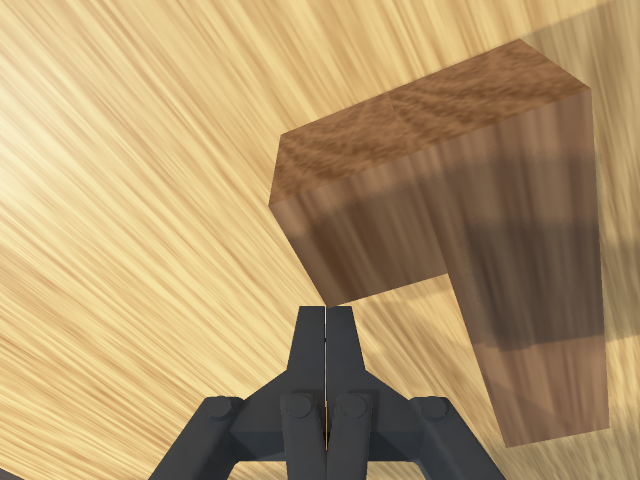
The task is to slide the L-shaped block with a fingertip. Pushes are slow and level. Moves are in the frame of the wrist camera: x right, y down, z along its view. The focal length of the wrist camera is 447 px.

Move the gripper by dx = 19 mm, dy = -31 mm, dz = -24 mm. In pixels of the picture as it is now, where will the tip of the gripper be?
[424, 185]

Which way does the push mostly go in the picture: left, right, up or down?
up

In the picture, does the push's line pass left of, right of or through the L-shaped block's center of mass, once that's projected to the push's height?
Left of it

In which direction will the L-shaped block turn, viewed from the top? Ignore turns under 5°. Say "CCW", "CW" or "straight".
CW
